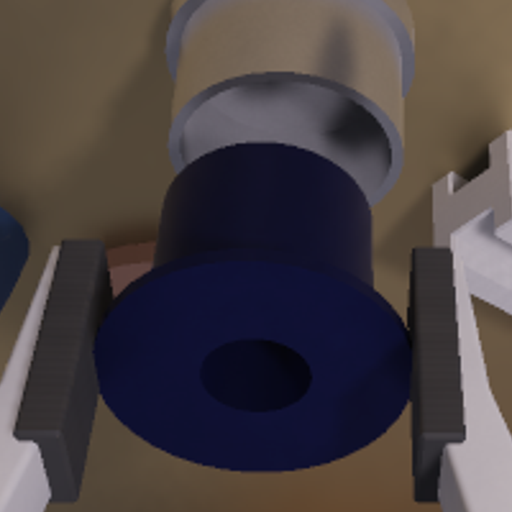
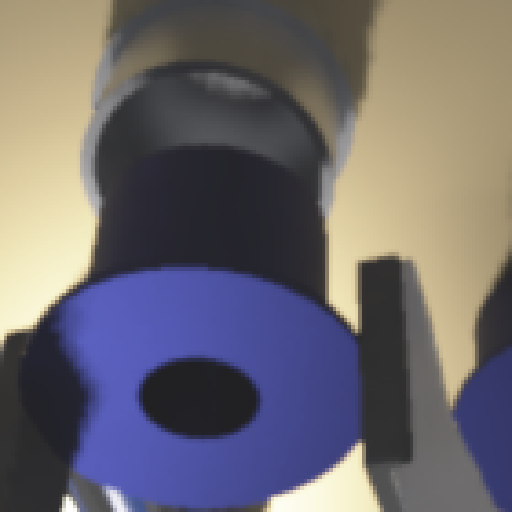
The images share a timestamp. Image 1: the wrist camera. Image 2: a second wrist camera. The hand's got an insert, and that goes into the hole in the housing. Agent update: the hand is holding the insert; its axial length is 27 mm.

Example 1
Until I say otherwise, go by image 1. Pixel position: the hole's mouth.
(287, 155)
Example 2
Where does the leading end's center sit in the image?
(268, 224)
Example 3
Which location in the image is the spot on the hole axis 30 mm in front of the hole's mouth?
(278, 334)
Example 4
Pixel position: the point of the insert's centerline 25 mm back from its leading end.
(257, 363)
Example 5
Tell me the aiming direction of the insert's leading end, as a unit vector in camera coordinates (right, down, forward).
[-0.06, -0.72, 0.70]
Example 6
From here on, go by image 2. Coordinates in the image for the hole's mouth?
(208, 179)
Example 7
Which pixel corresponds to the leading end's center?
(214, 237)
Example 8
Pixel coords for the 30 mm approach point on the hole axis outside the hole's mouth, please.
(176, 305)
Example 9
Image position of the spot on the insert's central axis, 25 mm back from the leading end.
(200, 386)
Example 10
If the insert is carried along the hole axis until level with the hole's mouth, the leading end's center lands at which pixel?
(226, 184)
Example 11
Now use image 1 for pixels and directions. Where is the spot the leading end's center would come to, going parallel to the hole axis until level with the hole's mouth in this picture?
(272, 149)
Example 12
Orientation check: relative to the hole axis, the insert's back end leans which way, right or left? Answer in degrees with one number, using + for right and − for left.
-1
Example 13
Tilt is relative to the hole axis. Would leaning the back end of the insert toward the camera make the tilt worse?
Yes
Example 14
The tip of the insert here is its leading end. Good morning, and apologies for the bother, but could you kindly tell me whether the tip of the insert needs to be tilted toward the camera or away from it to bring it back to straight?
Toward
